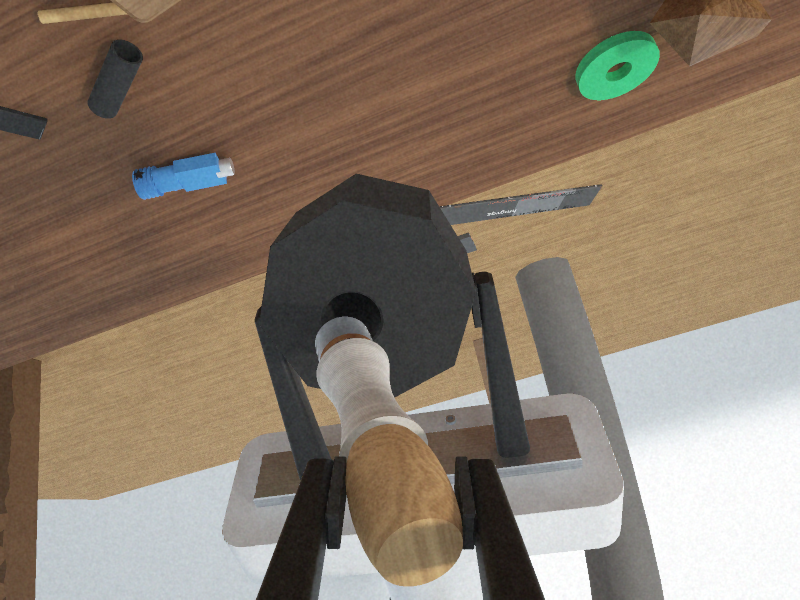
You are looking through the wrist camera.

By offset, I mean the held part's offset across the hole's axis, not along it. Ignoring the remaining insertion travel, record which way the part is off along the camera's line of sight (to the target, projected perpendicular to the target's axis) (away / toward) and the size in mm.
Away, 4.0 mm
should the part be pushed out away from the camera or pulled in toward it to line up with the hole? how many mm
pulled in toward the camera, 4.0 mm
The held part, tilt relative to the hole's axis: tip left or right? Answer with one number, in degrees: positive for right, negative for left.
-16
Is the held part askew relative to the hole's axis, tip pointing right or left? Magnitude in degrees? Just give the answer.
left, 16 degrees
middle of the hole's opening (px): (352, 320)
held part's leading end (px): (342, 340)
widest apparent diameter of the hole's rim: 57 px
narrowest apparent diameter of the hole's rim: 52 px
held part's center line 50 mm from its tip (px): (380, 444)
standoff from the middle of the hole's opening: 6.9 mm
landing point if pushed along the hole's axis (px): (344, 330)
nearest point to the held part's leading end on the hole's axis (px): (349, 329)
